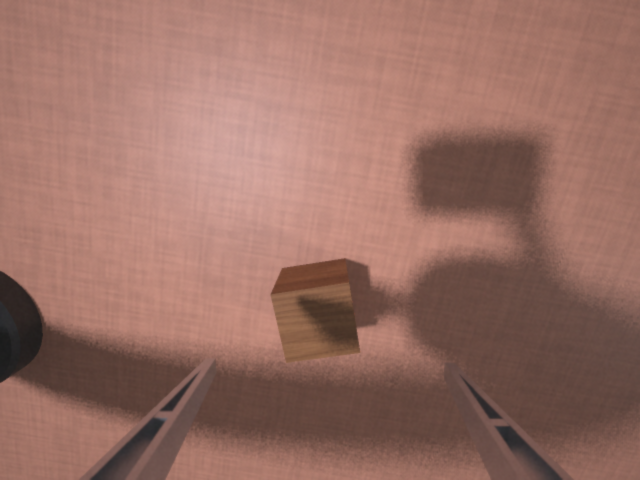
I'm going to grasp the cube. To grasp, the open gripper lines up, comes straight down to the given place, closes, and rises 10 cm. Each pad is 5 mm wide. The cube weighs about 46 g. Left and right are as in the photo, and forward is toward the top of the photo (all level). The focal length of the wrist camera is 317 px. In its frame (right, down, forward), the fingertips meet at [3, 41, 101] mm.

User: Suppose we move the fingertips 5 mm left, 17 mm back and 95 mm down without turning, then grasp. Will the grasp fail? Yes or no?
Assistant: No

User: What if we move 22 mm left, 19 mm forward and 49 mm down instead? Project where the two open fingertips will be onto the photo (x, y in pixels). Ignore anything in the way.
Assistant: [202, 260] and [361, 261]

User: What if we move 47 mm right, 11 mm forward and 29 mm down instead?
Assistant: [355, 296] and [541, 298]

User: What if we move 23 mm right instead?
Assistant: [286, 366] and [517, 371]

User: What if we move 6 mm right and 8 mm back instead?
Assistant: [237, 385] and [462, 390]
